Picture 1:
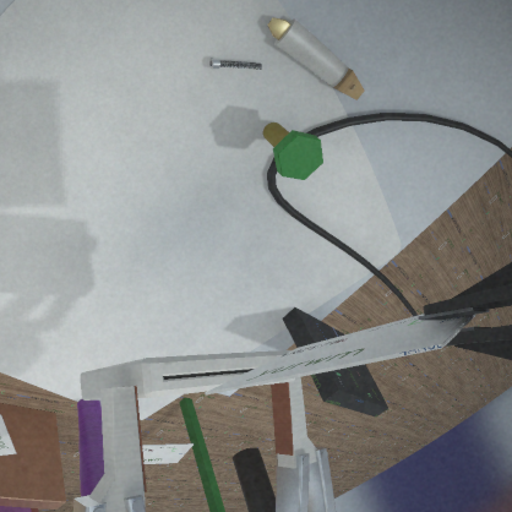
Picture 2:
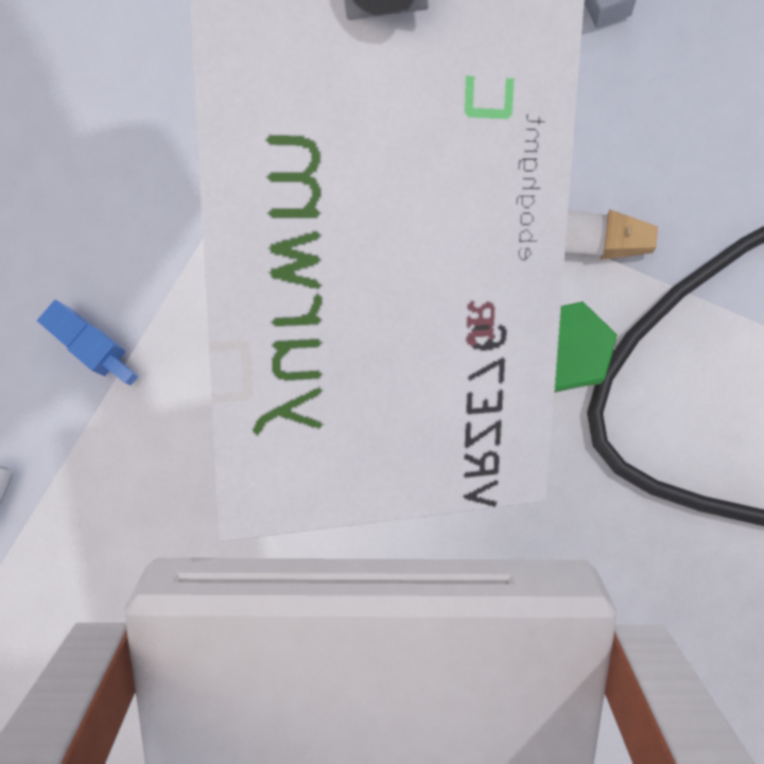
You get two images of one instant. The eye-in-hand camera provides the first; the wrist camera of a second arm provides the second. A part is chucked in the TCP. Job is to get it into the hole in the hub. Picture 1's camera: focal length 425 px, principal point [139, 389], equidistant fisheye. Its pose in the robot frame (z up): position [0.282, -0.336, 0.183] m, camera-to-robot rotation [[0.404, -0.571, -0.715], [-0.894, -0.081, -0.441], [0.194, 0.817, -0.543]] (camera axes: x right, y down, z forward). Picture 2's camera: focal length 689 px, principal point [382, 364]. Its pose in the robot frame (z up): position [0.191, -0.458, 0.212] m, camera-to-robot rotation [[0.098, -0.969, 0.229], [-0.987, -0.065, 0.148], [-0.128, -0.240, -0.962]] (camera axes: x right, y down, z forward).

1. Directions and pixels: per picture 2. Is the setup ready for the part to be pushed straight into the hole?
No. Swing the part's back end 5 degrees toward the viewer, pivoting on its tip. Turn it 15 degrees clockwise, as seen from its back end. Move the part 0.0077 m to the left. Then guide it straight in.

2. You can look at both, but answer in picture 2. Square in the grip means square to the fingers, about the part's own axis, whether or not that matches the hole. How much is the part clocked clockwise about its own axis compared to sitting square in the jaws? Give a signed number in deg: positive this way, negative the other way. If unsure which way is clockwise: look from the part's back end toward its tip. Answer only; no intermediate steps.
-15
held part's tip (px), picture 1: [256, 368]
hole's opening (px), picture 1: [223, 372]
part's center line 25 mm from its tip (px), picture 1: [304, 357]
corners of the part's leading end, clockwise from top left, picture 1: [207, 391], [296, 348], [297, 350], [208, 393]
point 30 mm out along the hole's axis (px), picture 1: [277, 366]
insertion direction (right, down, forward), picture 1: [-0.44, 0.04, 0.89]
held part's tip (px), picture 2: [392, 519]
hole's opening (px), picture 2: [344, 578]
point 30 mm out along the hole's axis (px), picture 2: [343, 410]
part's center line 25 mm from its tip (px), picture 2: [394, 368]
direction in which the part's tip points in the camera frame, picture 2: [-0.01, 0.97, 0.25]
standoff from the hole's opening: 0.0111 m
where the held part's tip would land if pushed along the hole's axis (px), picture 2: [391, 577]
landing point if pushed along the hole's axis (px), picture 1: [238, 370]
